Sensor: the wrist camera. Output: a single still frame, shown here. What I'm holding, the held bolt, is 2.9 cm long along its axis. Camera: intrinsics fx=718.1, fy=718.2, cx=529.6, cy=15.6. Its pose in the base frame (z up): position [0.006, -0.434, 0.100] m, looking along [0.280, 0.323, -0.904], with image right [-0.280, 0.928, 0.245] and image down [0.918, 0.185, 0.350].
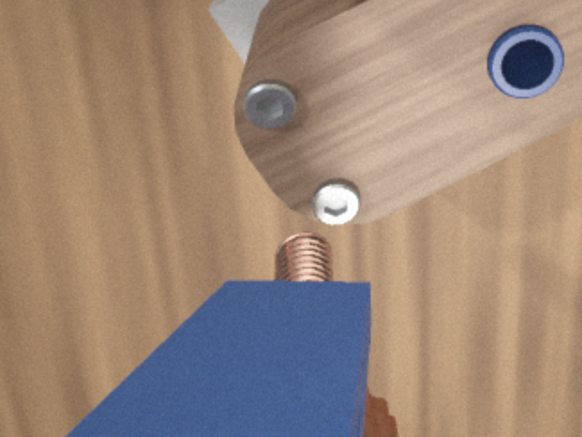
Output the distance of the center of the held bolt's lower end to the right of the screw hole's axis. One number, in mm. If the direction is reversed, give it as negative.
-28.1

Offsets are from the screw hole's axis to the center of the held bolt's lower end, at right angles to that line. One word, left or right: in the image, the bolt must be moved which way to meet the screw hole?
right

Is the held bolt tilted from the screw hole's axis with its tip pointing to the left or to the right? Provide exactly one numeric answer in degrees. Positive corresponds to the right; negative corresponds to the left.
-2

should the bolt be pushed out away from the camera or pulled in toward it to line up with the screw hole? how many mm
pulled in toward the camera, 14.3 mm

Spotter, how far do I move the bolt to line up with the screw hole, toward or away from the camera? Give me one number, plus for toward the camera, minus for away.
+14.3 mm

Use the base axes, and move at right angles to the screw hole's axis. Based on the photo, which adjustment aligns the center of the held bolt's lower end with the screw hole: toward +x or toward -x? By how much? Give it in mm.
24.2 mm -x

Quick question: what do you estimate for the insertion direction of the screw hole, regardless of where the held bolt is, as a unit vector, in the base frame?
[0.00, 0.00, -1.00]

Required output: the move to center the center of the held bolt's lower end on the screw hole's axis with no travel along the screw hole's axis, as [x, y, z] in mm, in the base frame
[-24.2, 20.2, 0.0]
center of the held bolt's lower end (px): (303, 253)
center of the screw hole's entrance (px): (527, 64)
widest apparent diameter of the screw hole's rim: 55 px
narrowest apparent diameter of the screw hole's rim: 48 px
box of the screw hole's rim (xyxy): [500, 39, 554, 89]
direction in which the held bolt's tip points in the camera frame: [-0.29, -0.36, 0.89]
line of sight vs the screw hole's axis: 28°
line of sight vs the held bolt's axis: 38°
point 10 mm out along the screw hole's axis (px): (551, 105)
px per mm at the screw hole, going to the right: 8.6
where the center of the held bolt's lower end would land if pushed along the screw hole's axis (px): (305, 225)
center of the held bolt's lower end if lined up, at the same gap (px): (538, 83)
